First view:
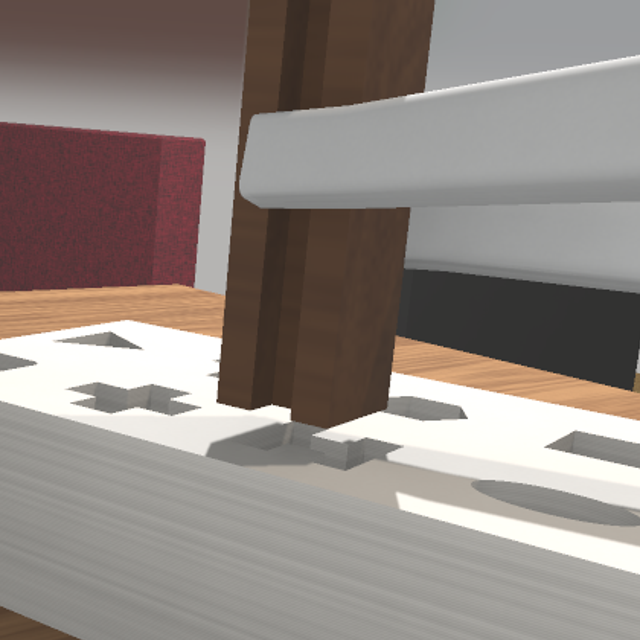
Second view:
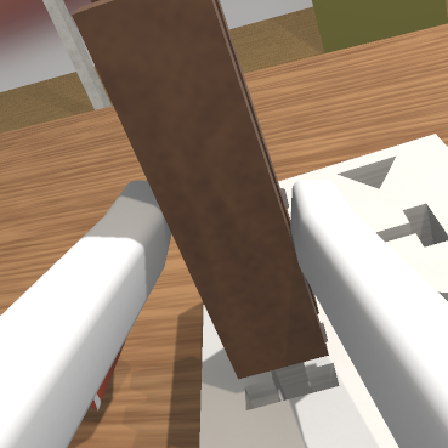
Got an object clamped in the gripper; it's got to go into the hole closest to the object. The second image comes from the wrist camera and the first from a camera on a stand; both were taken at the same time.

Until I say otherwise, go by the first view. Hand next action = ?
Move the object 3.4 mm right and 1.9 mm toward the camera. Then slide it straight in.
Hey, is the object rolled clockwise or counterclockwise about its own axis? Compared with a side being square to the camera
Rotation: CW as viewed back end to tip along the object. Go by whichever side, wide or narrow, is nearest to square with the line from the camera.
clockwise
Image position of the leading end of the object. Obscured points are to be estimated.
(302, 405)
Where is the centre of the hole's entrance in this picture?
(318, 443)
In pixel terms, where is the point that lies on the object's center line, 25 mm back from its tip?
(316, 266)
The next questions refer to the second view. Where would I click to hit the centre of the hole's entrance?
(287, 363)
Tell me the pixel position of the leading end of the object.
(279, 335)
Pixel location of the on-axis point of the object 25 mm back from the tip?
(248, 256)
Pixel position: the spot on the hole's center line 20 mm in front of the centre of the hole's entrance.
(264, 303)
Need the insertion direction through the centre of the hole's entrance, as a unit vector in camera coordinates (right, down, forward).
[0.29, 0.81, 0.50]
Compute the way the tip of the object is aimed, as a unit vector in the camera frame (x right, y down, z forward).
[0.29, 0.81, 0.50]
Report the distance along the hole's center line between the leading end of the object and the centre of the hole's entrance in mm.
6.1 mm
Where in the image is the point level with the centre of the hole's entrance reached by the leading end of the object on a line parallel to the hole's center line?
(285, 352)
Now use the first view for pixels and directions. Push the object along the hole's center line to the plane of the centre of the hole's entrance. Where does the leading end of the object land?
(299, 439)
